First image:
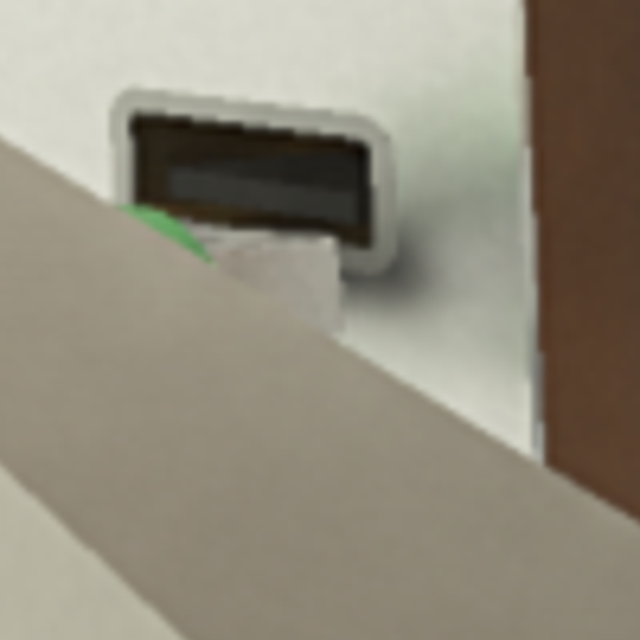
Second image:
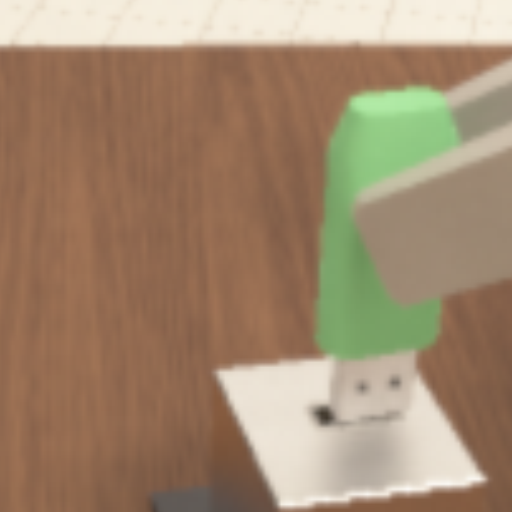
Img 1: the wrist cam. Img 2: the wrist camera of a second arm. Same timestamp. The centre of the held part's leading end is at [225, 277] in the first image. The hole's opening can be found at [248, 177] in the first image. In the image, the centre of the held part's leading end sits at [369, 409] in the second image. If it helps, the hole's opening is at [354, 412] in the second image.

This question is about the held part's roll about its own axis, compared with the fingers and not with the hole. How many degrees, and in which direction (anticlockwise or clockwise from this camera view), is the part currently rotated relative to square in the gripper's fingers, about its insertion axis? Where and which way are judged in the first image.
22°, anticlockwise
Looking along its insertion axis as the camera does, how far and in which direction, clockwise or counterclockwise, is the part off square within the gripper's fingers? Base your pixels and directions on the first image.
It's 22° counterclockwise off square in the fingers.
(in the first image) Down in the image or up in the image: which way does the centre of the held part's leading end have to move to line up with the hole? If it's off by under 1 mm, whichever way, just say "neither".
Up
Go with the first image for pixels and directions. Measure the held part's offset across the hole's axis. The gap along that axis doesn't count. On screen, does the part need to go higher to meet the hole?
Yes
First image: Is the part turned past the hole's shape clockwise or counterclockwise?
counterclockwise
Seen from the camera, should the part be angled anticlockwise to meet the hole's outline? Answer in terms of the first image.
No
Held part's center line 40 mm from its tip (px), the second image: [392, 164]
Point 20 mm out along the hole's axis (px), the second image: [364, 297]
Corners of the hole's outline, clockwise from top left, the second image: [310, 408], [388, 399], [398, 416], [320, 425]
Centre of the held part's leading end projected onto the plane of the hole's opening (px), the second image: [368, 426]
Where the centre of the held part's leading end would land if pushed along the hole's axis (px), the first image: [268, 271]
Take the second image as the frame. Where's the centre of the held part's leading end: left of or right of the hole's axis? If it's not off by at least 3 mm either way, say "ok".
ok
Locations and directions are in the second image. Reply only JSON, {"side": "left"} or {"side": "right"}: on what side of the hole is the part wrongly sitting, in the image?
{"side": "right"}
